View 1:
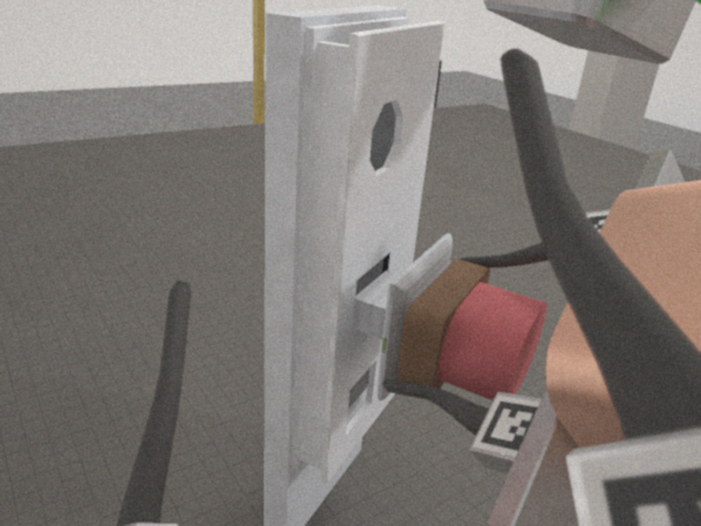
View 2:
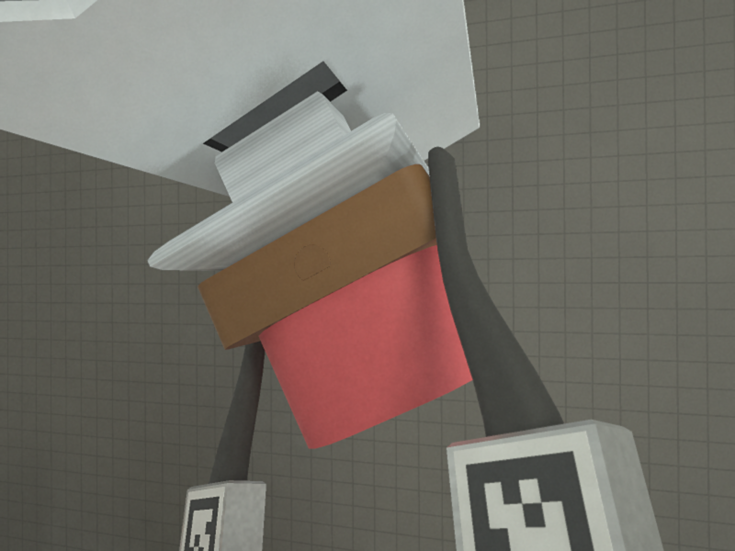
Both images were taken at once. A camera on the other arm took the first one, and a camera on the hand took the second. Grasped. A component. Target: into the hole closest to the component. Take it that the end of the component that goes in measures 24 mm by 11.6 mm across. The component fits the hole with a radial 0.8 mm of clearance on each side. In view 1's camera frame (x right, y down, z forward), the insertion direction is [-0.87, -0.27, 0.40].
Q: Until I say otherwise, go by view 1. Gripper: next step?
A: Move the component 5.5 mm toward the top of the picture. Then guide it straight in.
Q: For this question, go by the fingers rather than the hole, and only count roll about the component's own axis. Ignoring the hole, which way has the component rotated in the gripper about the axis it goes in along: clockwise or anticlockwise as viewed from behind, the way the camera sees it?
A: clockwise
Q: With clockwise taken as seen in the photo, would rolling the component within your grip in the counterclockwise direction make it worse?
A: No
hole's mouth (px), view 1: [372, 282]
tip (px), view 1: [369, 297]
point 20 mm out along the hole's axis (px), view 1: [426, 299]
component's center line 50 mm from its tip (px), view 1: [511, 347]
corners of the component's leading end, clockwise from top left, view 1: [353, 297], [385, 271], [382, 297], [351, 326]
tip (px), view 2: [278, 133]
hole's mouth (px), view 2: [277, 115]
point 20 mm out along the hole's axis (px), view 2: [326, 211]
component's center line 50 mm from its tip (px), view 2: [392, 371]
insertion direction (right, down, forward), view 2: [-0.45, -0.88, 0.12]
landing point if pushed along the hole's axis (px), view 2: [277, 131]
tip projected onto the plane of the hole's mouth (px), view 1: [368, 297]
